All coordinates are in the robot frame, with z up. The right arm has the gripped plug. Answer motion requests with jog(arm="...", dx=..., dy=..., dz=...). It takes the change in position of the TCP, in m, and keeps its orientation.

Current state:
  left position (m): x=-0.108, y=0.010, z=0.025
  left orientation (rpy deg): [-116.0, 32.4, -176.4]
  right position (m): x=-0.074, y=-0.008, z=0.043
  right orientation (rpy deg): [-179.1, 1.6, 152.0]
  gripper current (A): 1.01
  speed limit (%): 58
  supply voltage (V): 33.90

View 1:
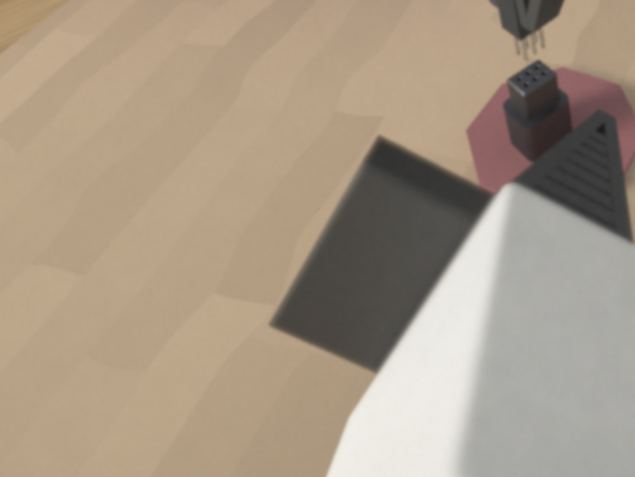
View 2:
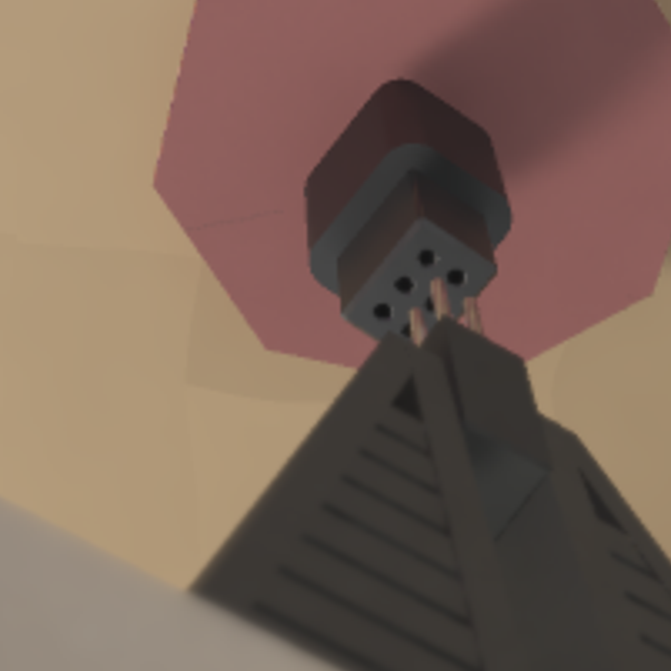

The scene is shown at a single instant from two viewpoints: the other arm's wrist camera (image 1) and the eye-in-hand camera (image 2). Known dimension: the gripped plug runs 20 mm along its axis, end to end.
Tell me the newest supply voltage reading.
33.90 V
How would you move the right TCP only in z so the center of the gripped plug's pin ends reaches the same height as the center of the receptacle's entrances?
jog(arm="right", dx=0.000, dy=0.000, dz=-0.007)
